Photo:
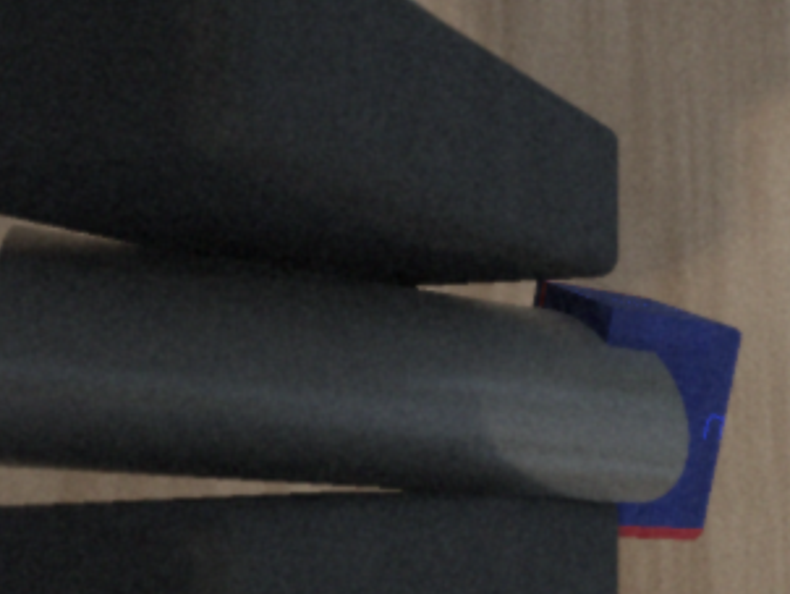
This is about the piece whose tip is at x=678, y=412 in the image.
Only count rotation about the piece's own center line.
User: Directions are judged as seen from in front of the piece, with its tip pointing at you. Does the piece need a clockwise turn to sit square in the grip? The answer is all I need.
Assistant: Yes
